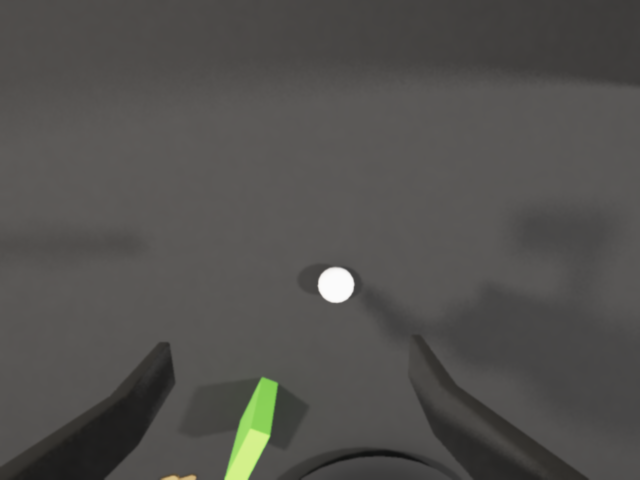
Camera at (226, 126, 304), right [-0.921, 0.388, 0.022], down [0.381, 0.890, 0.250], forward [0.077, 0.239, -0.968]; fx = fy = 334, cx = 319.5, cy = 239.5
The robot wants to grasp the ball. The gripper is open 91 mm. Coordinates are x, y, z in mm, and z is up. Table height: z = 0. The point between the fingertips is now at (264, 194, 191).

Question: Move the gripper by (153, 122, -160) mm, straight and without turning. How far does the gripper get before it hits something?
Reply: About 216 mm

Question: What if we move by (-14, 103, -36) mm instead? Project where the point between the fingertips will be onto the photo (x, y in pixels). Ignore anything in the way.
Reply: (394, 461)

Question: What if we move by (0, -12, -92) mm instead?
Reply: (292, 260)

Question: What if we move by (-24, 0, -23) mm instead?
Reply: (342, 310)

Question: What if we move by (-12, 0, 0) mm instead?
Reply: (319, 349)

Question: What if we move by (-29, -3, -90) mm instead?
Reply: (339, 256)

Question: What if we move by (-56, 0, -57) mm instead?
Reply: (392, 260)

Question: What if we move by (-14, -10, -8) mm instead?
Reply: (315, 317)

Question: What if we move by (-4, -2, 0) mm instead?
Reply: (299, 351)
